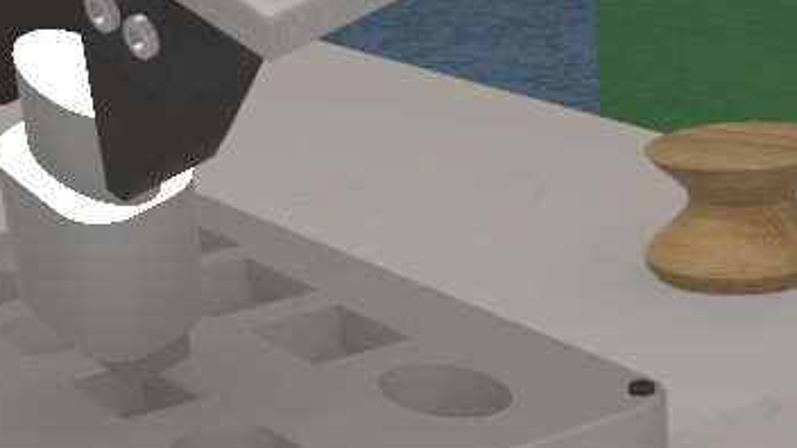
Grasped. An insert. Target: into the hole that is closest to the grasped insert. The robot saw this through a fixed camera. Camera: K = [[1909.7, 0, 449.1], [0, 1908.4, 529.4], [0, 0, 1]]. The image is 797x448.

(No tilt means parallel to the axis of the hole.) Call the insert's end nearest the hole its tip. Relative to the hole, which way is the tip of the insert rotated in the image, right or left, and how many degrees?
Left, 2 degrees
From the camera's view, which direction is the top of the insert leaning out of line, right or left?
Right
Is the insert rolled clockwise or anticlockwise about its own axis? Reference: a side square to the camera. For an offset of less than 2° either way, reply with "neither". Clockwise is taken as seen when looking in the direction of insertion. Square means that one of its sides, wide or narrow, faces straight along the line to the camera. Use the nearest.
Anticlockwise
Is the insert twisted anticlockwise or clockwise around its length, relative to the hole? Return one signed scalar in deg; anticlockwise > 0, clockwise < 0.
11
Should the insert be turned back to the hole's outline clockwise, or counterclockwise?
clockwise
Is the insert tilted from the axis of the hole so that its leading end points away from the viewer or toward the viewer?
Away
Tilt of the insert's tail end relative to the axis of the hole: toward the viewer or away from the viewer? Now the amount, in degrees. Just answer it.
Toward, 24°
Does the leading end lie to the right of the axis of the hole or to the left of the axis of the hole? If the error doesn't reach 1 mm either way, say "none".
Left
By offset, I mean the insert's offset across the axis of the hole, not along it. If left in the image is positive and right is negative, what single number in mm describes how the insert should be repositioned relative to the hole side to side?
-1.5 mm
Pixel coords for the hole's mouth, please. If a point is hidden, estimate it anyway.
(132, 386)
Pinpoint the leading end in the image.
(116, 338)
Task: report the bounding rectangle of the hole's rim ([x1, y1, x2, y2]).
[67, 358, 201, 417]
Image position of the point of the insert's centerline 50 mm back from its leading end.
(84, 86)
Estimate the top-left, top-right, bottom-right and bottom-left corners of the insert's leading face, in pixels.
(46, 319), (101, 289), (187, 358), (131, 390)
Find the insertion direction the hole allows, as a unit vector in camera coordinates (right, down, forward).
[0.08, 0.90, 0.42]
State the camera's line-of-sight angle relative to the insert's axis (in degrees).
48°
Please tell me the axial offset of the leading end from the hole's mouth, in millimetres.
8.4 mm
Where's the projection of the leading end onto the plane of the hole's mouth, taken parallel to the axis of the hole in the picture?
(123, 385)
